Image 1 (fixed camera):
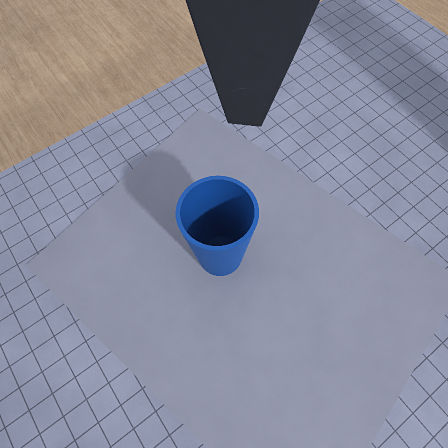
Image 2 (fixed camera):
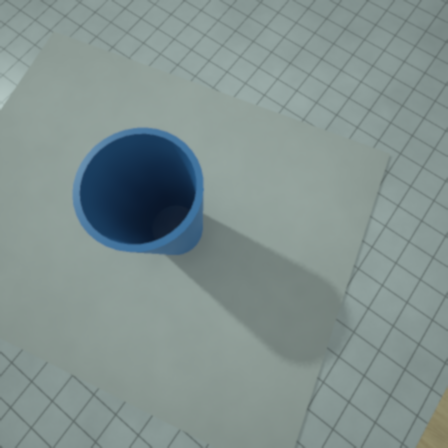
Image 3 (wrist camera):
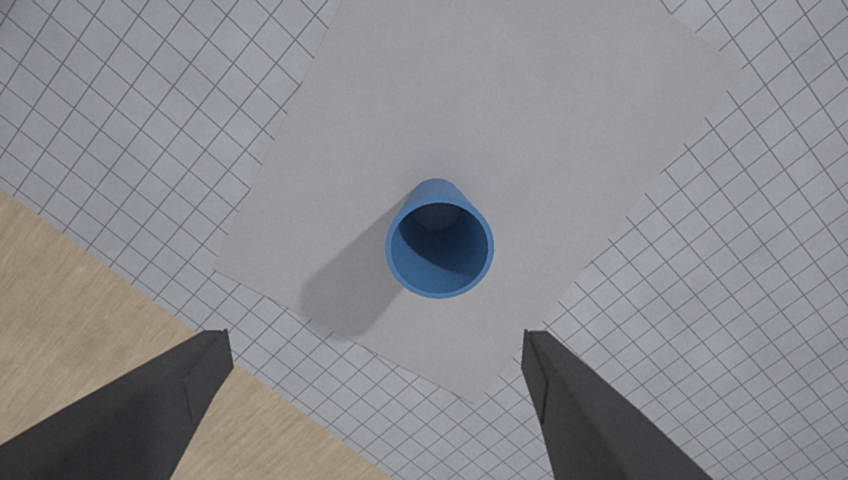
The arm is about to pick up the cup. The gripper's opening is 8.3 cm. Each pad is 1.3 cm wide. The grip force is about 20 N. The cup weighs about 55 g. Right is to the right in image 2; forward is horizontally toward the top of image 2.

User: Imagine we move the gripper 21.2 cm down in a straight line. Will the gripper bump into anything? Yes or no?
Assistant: Yes
